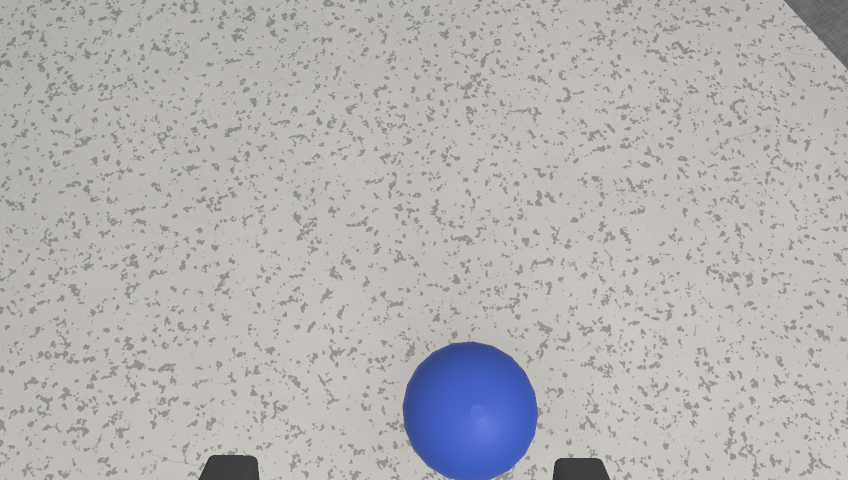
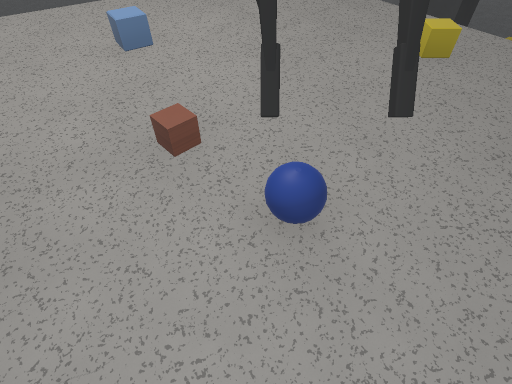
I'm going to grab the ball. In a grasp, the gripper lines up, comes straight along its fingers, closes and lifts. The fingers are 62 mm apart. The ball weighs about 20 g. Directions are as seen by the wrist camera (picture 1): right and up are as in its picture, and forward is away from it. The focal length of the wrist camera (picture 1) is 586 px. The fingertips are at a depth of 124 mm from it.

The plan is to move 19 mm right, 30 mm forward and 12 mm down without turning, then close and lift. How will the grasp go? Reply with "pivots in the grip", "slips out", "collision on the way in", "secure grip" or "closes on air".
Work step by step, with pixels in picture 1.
Open fingertips: [365, 475] and [600, 476]
Their height above the table: 37 mm
Way in: clear.
Between the pads: nothing. They close 3 mm short of it.
Answer: closes on air

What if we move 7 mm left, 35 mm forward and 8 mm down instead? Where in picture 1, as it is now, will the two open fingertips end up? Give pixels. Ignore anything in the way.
[269, 451] and [497, 453]
